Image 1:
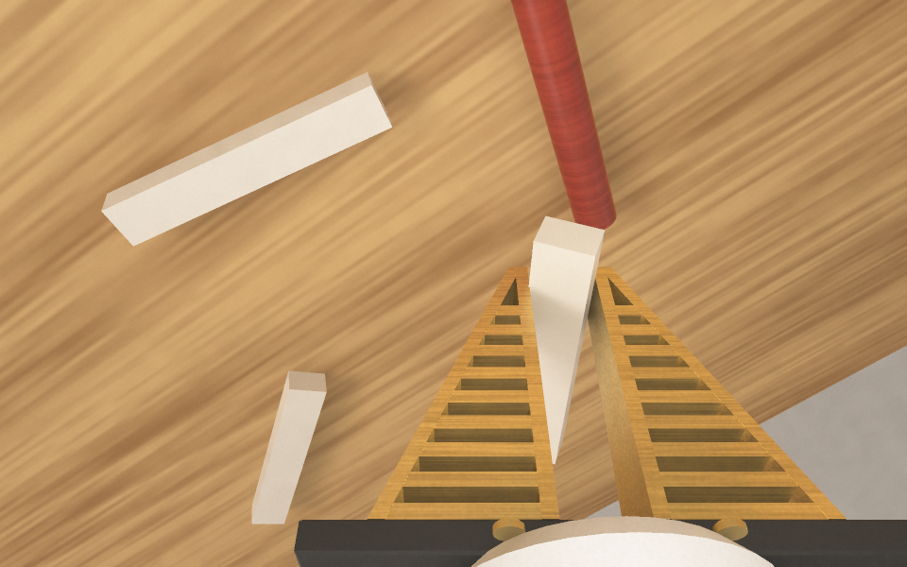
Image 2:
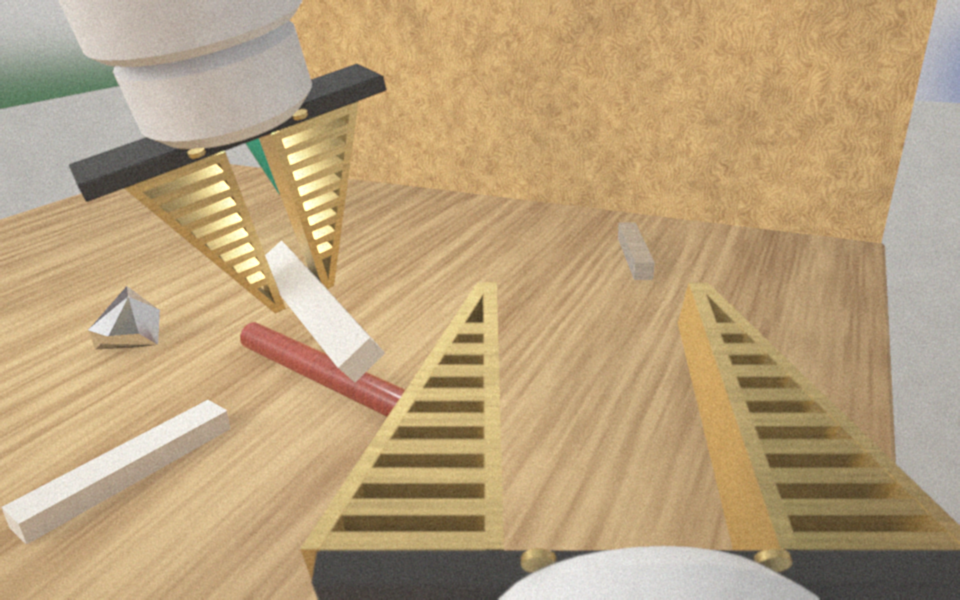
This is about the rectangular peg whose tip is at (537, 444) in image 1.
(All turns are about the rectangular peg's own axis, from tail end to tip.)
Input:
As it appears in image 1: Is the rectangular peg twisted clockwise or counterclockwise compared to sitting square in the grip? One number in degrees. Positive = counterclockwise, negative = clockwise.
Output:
-22
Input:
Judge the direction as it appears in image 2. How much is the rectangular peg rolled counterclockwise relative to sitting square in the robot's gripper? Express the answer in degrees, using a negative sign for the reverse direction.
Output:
22
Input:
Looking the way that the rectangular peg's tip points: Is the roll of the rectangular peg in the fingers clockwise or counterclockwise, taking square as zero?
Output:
clockwise
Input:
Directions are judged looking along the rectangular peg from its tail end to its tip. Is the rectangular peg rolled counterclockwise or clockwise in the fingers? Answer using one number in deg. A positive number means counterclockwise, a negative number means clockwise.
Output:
-22
